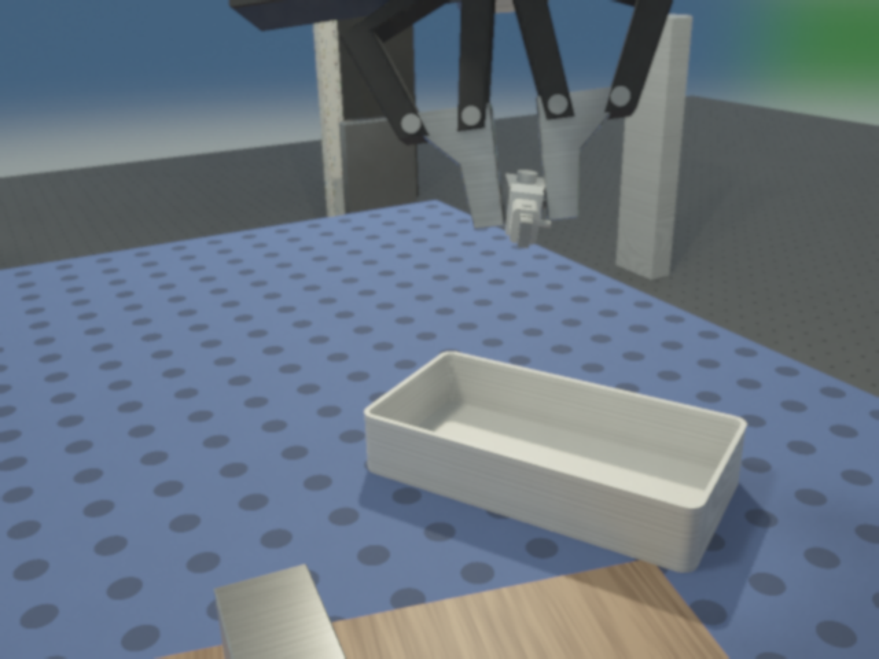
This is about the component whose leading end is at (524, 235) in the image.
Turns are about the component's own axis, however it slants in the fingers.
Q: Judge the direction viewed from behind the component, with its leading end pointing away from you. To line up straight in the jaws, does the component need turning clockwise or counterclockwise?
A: clockwise
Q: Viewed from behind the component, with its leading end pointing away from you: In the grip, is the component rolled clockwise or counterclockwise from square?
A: counterclockwise
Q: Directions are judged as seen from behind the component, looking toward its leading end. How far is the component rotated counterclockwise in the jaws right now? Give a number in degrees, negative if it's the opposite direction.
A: 14
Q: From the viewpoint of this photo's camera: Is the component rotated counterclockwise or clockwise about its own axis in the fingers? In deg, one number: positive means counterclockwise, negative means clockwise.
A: -14
